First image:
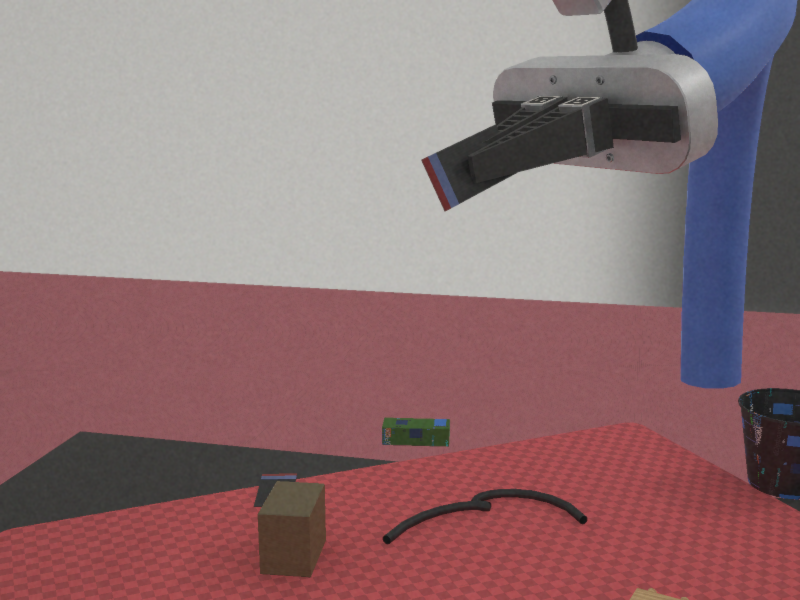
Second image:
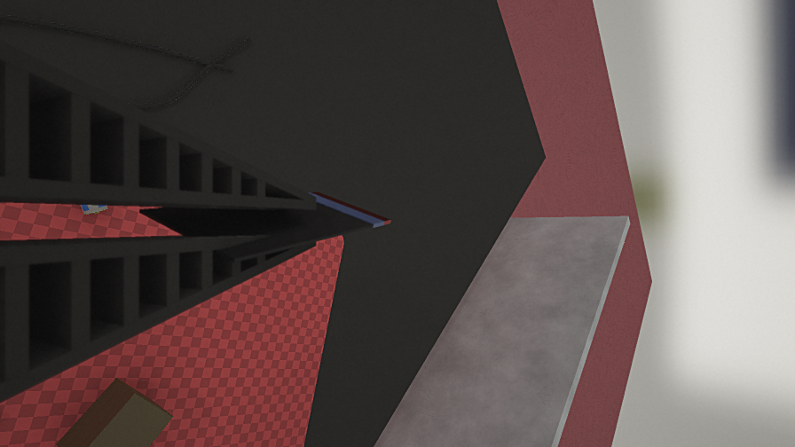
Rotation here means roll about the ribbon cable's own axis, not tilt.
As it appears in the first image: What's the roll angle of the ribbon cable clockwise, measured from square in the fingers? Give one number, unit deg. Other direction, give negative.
-19
